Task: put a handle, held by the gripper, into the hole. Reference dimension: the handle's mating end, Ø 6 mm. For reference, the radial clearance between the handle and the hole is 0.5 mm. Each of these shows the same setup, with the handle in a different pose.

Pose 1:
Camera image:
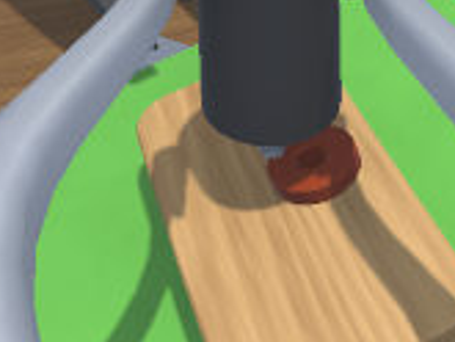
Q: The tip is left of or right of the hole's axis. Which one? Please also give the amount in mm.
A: Left, 7.1 mm
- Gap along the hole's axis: 1.0 mm

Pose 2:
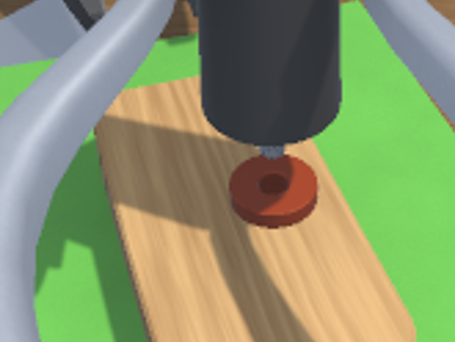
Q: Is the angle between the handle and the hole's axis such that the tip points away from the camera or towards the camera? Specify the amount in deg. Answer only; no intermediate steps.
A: 0°
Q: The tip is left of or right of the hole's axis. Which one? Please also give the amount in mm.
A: 0.0 mm
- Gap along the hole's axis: 10.7 mm

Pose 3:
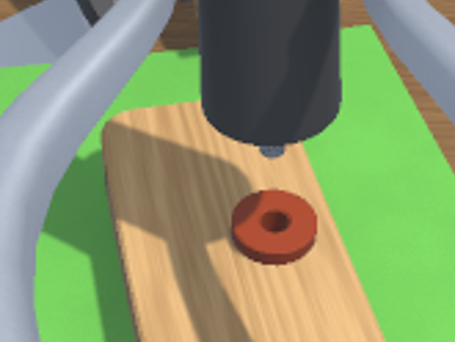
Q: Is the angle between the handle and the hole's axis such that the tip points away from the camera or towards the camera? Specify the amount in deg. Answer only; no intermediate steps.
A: Towards, 2°
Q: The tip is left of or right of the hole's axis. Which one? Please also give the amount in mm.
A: Left, 1.7 mm
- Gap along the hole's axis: 22.3 mm
